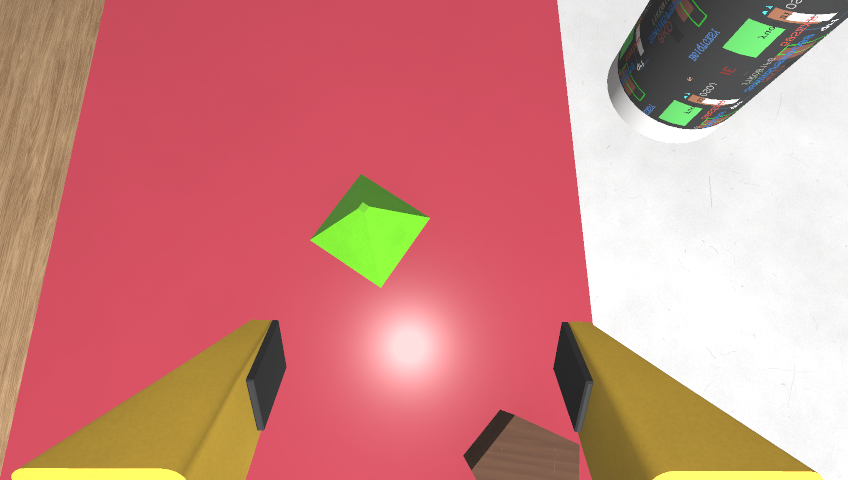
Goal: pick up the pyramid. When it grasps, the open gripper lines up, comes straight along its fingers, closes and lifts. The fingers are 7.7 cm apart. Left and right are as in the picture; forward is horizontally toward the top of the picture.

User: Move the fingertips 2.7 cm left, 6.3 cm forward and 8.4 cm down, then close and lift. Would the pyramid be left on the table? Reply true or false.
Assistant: true

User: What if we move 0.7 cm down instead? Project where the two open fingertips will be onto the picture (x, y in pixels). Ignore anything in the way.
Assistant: [289, 345] and [550, 346]

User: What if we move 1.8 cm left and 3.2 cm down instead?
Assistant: [256, 350] and [479, 352]
